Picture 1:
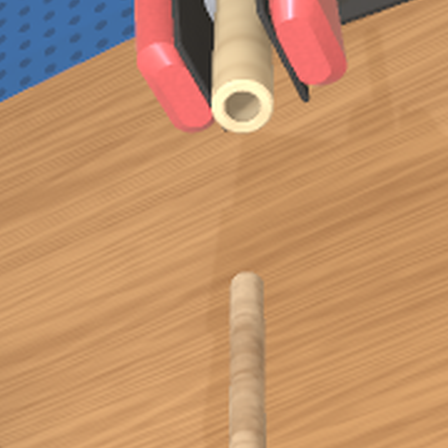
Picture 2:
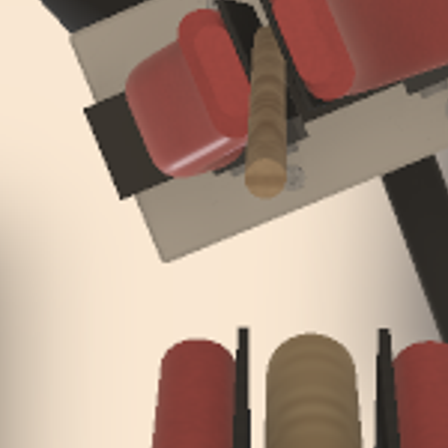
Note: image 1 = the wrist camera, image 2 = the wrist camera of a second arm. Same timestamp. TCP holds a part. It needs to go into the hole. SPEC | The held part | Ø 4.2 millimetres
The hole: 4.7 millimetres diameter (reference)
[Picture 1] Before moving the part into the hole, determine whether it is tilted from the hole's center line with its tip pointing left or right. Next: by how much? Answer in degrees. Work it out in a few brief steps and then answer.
Tip at [247, 285]
20 mm back along its center line: [247, 393]
If it were straight, that would be at [247, 392]
The difference has a component of 0.2 px right
At about 8.65 px/mm, that's 0.2 / 8.65 = 0.0 mm
Its back end leans asin(0.0 / 20) = 0° that way
Final answer: 0°
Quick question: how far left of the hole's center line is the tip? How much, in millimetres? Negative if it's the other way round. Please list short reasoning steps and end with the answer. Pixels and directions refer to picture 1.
Tip at [247, 285], hole at [242, 108]
Gap along the axis ≈ 20.6 mm
Pushed straight in, it lands at [247, 190]
Its miss has a component of 5.0 px right
Scale that way ≈ 7.55 px/mm
Offset = 5.0 / 7.55 = 0.7 mm
Final answer: -0.7
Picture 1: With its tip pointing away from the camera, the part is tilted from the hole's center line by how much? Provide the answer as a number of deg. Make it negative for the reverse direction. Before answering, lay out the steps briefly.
If it were straight, the part would be seen about 39° from end-on
It's seen about 39° from end-on
Its back end leans 39 - 39 = 0°
Final answer: 0
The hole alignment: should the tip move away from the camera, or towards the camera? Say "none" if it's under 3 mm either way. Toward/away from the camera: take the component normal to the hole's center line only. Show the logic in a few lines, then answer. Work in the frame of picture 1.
Tip at [247, 285], hole at [242, 108]
Gap along the axis ≈ 20.6 mm
Pushed straight in, it lands at [247, 190]
Its miss has a component of 81.7 px away from the camera
Scale that way ≈ 6.35 px/mm
Offset = 81.7 / 6.35 = 12.9 mm
Final answer: Towards
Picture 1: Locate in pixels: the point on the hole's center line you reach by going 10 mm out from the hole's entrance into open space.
[242, 151]
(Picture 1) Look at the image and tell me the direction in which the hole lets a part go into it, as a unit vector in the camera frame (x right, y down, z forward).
[0.04, -0.67, 0.74]
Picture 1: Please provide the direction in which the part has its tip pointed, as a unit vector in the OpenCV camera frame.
[0.04, -0.68, 0.74]
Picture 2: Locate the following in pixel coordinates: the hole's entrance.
[311, 373]
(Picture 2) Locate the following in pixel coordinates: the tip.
[265, 178]
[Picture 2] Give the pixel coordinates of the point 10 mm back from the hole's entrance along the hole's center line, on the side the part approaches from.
[309, 332]
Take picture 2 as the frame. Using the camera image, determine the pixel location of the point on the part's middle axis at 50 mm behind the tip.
[268, 59]
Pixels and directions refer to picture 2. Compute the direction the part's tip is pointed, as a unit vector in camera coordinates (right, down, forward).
[-0.04, 0.27, -0.96]
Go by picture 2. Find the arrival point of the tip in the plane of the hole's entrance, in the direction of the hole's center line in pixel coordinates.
[263, 246]
